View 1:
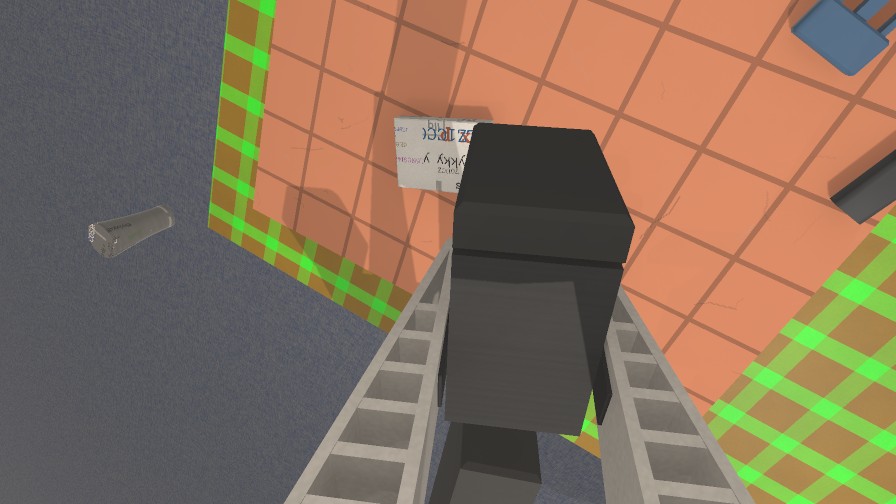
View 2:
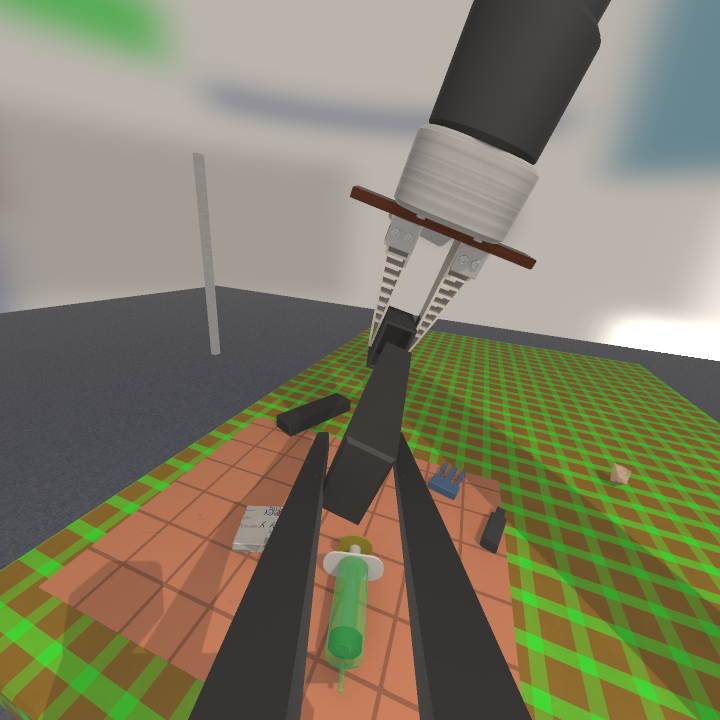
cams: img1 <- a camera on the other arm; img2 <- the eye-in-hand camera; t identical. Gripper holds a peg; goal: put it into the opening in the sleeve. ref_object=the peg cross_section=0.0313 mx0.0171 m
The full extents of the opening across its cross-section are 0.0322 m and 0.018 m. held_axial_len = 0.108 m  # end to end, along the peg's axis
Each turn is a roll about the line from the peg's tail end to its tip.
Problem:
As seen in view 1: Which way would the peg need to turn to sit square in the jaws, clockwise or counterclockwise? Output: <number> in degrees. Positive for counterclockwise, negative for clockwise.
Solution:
-23

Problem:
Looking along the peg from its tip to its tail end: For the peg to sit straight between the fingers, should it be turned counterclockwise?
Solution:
no

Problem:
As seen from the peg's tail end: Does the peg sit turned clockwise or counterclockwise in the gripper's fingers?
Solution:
clockwise
